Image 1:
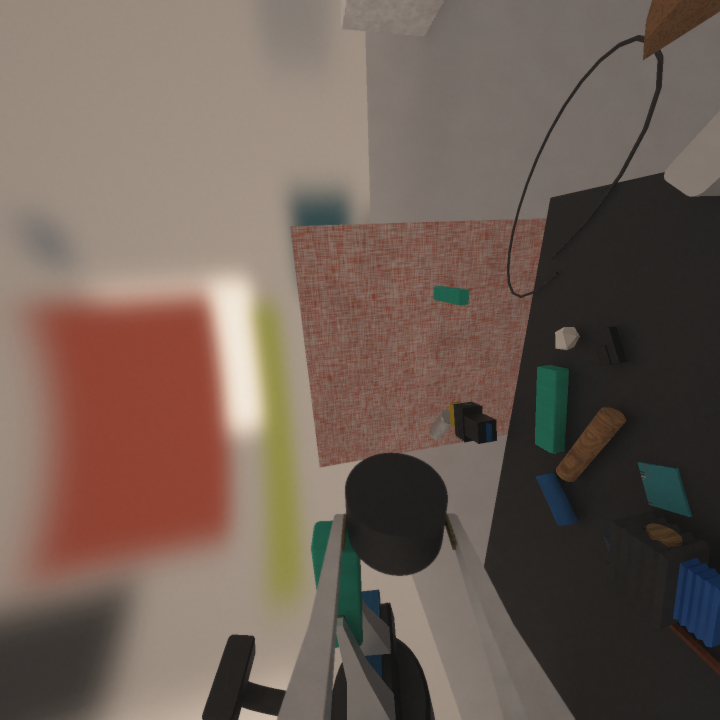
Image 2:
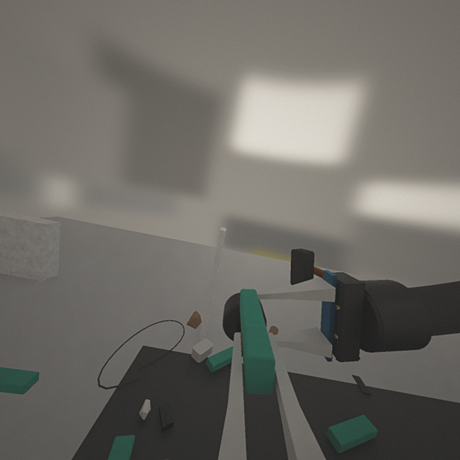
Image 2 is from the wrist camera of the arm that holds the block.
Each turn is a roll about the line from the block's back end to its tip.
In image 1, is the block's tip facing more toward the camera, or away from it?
toward

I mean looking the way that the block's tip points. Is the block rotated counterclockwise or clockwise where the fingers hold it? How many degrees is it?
2° clockwise
